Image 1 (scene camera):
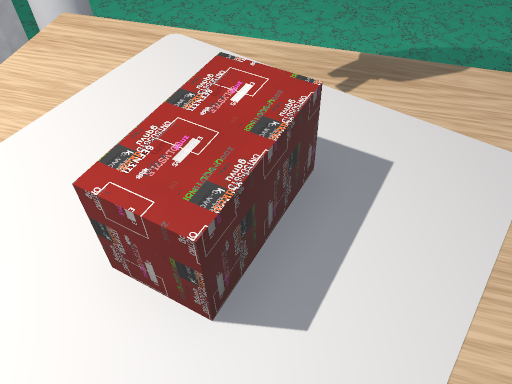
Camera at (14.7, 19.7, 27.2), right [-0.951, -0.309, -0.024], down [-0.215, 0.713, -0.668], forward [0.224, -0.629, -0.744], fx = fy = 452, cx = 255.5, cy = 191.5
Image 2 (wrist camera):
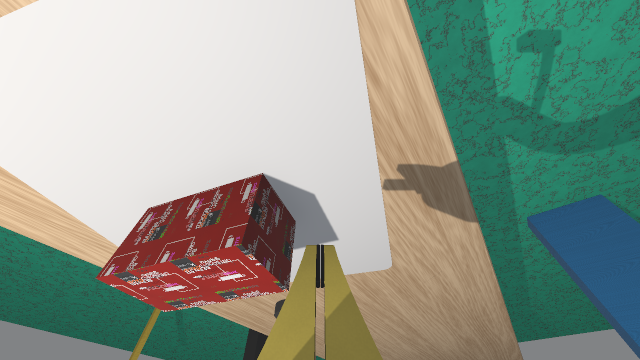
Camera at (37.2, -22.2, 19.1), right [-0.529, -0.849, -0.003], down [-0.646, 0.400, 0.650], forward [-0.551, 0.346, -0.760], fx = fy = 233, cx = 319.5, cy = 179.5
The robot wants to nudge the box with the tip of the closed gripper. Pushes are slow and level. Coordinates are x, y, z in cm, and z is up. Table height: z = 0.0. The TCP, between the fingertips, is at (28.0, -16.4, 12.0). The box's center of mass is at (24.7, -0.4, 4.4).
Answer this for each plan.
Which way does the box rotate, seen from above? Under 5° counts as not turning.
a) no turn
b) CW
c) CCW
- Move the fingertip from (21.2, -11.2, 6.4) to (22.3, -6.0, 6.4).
a
